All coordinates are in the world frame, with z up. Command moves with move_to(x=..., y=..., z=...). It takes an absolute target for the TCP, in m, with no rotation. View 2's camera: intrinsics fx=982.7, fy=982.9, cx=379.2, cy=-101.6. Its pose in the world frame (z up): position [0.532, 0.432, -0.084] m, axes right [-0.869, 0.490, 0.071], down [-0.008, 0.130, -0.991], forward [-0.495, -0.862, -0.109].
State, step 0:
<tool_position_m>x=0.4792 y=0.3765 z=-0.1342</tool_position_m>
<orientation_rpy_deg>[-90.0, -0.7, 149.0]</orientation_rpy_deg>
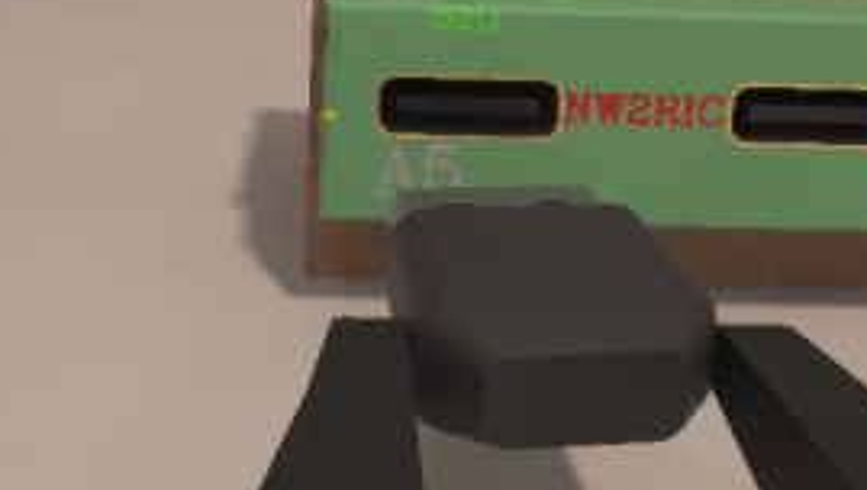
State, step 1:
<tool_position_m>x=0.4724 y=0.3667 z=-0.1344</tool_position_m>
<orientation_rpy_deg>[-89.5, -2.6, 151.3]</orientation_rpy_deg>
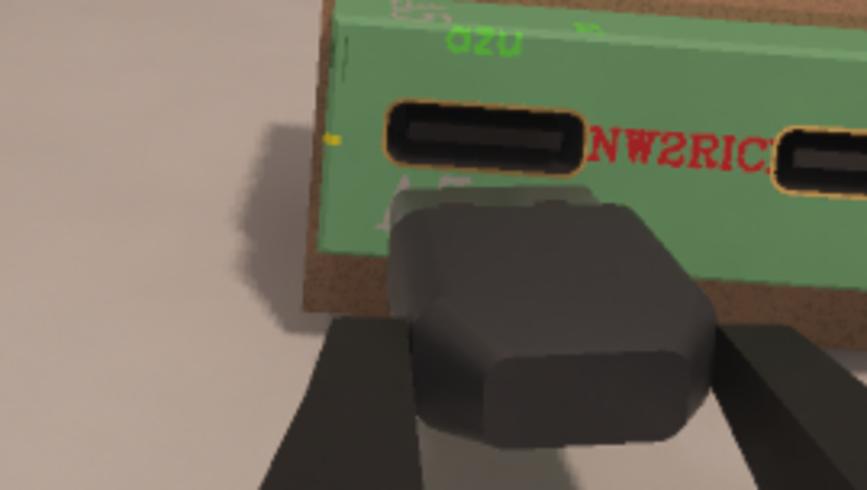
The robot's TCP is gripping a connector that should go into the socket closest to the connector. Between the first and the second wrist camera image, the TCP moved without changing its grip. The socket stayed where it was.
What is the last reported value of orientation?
[-89.5, -2.6, 151.3]
